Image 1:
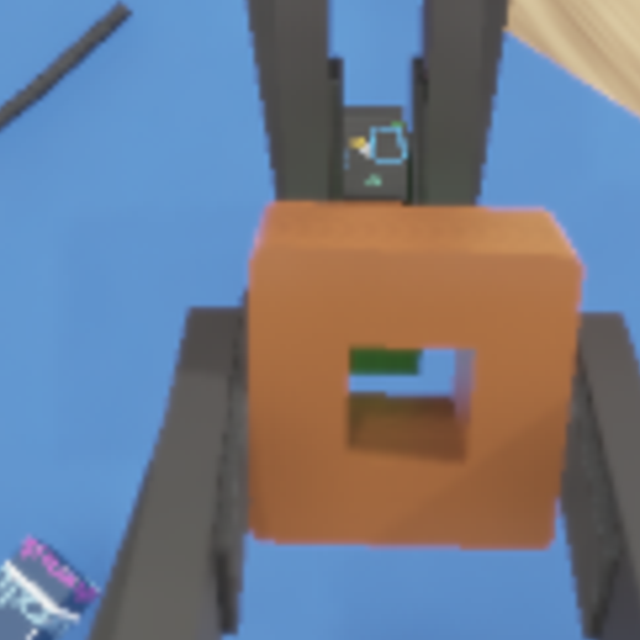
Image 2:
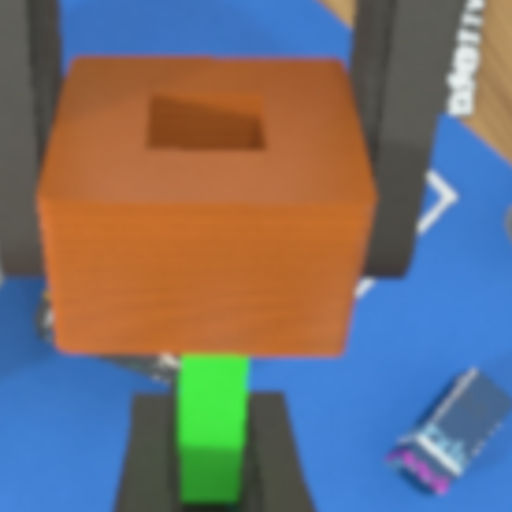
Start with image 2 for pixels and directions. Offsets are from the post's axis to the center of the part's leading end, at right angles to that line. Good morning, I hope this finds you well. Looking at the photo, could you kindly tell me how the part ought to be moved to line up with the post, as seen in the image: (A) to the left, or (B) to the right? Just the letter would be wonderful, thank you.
B
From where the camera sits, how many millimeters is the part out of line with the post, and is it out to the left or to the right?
1.5 mm, to the left
